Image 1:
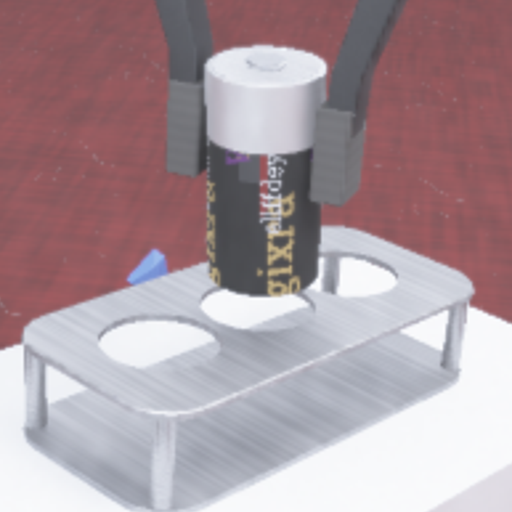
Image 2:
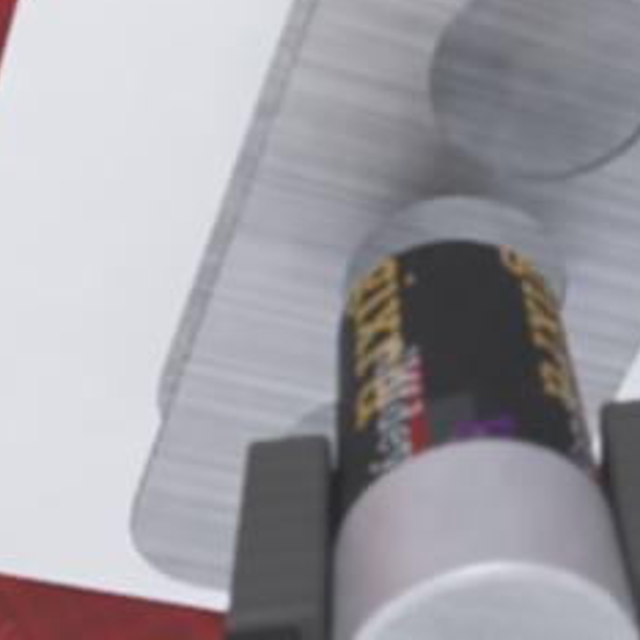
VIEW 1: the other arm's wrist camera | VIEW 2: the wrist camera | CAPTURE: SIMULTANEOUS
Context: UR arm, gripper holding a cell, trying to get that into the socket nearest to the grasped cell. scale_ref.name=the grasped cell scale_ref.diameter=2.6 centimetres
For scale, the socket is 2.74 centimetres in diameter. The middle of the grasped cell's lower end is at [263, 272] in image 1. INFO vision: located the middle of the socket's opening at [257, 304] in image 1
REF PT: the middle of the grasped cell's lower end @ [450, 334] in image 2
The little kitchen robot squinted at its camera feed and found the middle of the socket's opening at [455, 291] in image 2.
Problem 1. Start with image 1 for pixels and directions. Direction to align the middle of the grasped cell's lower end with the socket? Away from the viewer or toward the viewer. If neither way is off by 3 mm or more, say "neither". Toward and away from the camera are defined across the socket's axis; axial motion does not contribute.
neither
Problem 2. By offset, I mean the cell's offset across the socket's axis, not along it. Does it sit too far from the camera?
No.
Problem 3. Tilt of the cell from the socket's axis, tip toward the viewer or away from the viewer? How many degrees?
3° away
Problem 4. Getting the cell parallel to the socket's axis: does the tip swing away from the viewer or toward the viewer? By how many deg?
3° toward
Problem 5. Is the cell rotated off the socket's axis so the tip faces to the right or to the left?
right
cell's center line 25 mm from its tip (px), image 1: [264, 173]
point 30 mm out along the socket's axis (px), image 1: [266, 185]
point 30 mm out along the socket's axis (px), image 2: [469, 473]
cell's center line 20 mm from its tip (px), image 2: [463, 449]
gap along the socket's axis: 9 mm
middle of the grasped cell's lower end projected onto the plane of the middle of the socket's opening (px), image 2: [446, 287]
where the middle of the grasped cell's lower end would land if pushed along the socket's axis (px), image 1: [261, 306]
